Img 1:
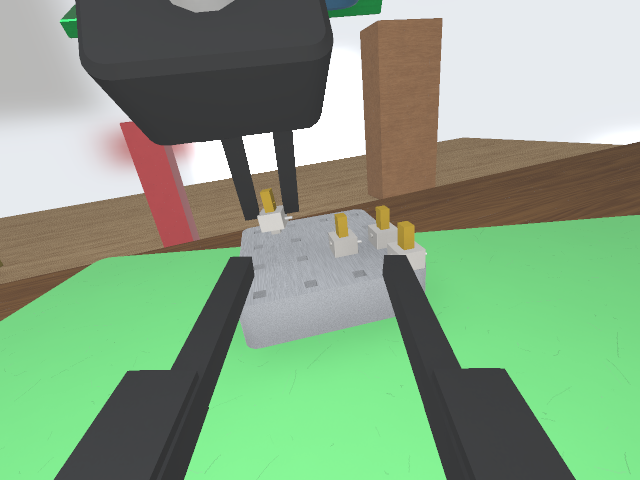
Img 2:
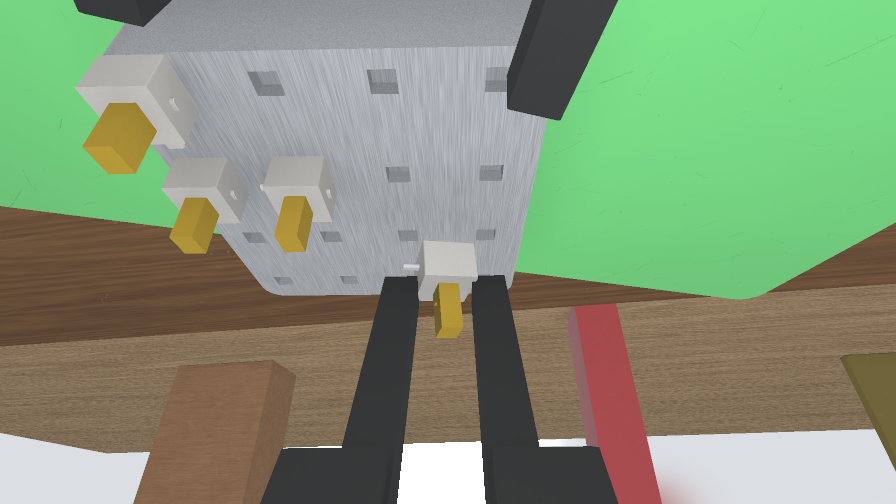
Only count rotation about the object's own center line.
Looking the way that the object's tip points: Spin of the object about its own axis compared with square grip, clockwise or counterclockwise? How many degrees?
Clockwise, 14 deg

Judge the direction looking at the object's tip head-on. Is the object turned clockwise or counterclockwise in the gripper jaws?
Counterclockwise
